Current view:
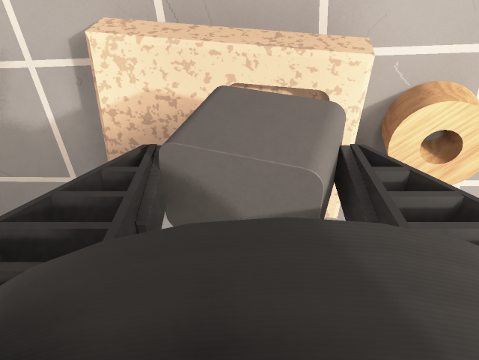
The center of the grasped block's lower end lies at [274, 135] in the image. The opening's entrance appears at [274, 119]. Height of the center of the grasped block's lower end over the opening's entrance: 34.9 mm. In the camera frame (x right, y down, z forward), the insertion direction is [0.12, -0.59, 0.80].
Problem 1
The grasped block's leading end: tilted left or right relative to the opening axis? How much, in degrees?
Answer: 12 deg right
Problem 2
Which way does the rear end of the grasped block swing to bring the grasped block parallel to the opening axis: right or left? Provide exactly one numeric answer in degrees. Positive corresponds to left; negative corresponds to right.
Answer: -12
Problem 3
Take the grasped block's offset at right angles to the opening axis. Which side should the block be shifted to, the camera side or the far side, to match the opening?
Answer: The far side, 14 mm.
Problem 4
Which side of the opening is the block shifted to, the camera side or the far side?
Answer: The camera side, 14 mm.
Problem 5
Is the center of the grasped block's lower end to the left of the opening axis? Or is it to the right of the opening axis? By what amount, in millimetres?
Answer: 0 mm
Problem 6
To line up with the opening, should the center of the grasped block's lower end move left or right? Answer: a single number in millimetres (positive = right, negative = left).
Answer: 0
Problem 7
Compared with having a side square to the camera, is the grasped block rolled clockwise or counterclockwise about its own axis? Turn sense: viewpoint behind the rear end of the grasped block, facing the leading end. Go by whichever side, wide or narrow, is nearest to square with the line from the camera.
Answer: Counterclockwise
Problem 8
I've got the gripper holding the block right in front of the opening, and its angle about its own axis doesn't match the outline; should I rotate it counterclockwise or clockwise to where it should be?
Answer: Rotate it 2° clockwise.
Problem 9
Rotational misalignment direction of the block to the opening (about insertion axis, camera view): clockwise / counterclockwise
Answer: counterclockwise
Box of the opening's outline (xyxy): [224, 81, 332, 154]
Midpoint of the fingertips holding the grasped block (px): [253, 162]
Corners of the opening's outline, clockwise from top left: [225, 81], [332, 91], [320, 154], [224, 145]
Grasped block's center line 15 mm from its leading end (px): [256, 168]
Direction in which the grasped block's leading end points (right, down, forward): [0.33, -0.56, 0.76]
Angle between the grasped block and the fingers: 19 deg
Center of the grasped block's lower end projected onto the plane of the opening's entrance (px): [280, 79]
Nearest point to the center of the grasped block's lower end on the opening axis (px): [267, 181]
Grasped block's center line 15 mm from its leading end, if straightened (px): [270, 170]
